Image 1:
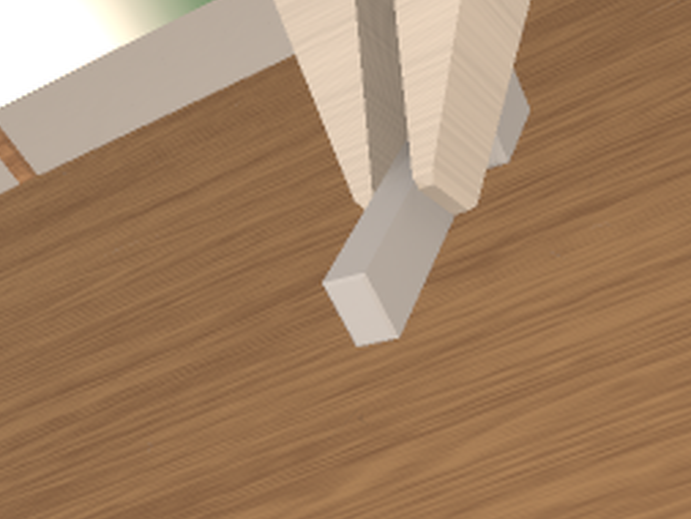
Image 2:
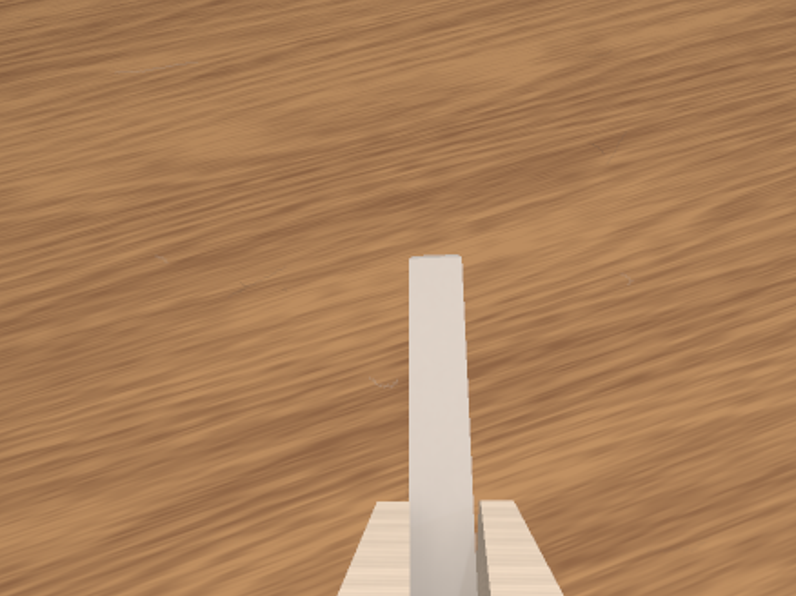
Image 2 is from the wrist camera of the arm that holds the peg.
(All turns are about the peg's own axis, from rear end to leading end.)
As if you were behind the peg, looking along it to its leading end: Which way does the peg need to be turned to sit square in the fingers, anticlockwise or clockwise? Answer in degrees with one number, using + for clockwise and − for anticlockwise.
4
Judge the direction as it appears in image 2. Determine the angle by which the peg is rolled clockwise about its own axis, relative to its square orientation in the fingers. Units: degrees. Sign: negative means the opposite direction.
-4
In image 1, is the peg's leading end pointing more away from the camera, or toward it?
Toward
